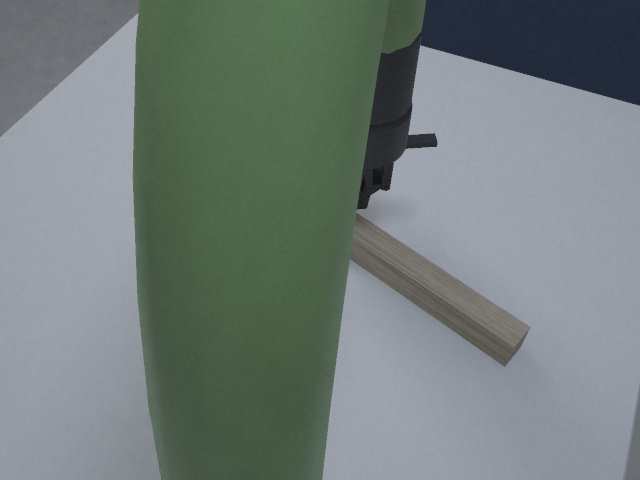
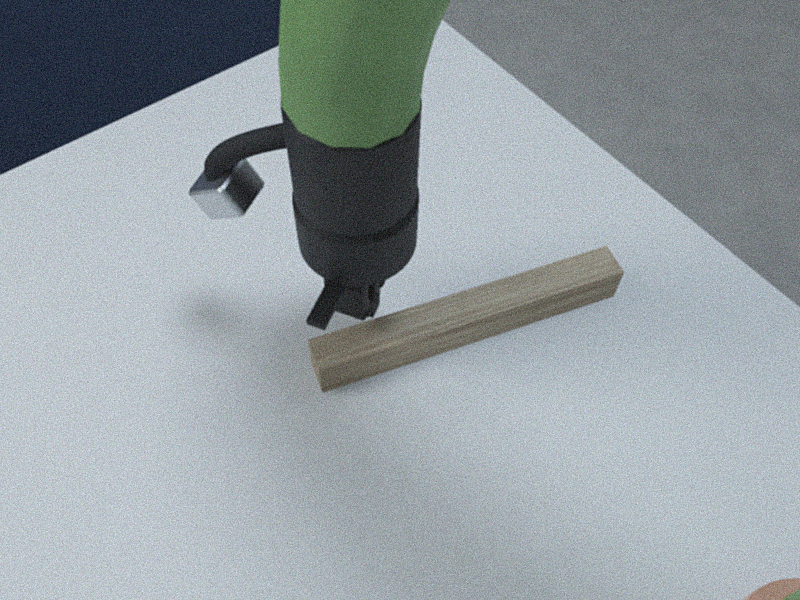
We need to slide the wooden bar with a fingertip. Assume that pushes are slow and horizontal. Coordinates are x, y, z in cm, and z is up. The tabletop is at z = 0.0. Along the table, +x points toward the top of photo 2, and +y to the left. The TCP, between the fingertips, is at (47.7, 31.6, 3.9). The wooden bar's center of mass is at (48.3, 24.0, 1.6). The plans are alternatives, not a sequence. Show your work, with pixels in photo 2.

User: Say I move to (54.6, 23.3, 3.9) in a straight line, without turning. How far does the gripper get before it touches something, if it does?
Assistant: Path of the gripper's tip: (361, 305) to (477, 228)
Height above the table: 3.9 cm to 3.9 cm
Nothing is in the way.
Answer: All the way

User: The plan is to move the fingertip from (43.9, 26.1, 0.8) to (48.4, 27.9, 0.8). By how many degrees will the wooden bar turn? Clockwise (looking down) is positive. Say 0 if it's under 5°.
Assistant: Center of mass: (469, 316)
Path: (440, 376) to (414, 321)
Looking along the push, its line passes 3.6 cm left of the center of mass.
Pushing on the left turns it clockwise.
Answer: 23

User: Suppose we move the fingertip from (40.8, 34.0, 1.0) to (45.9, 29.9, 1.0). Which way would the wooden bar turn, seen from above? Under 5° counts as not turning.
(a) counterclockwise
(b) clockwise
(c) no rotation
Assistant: Center of mass: (469, 316)
Path: (324, 415) to (385, 350)
Looking along the push, its line passes 3.1 cm left of the center of mass.
Pushing on the left turns it clockwise.
Answer: b

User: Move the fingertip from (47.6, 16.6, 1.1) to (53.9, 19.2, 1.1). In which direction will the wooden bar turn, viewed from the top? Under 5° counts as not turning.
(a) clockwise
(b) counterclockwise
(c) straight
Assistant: Center of mass: (469, 316)
Path: (570, 329) to (527, 258)
Looking along the push, its line passes 6.6 cm right of the center of mass.
Pushing on the right turns it counterclockwise.
Answer: b

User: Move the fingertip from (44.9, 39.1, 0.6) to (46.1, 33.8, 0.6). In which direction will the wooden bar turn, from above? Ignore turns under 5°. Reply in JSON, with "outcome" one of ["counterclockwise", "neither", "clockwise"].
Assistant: Center of mass: (469, 316)
Path: (255, 364) to (330, 350)
The line of the push goes through the center of mass.
That leaves almost no lever to turn it.
Answer: {"outcome": "neither"}
